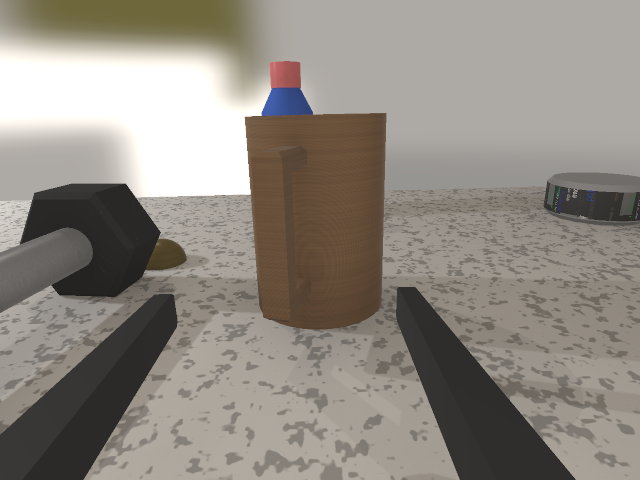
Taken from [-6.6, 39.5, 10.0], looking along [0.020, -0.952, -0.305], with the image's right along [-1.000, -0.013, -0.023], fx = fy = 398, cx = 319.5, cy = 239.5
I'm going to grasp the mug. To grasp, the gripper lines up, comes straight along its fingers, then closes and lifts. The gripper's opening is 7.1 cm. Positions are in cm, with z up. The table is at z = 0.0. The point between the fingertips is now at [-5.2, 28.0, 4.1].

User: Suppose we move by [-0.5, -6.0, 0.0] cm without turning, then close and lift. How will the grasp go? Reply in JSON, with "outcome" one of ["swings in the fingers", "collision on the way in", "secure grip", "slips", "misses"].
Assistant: {"outcome": "secure grip"}

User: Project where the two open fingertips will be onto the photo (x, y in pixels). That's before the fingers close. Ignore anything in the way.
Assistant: [232, 247] and [385, 243]

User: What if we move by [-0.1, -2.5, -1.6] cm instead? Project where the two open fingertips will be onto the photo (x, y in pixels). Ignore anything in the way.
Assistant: [206, 315] and [386, 309]

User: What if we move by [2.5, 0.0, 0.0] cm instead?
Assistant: [98, 309] and [318, 303]
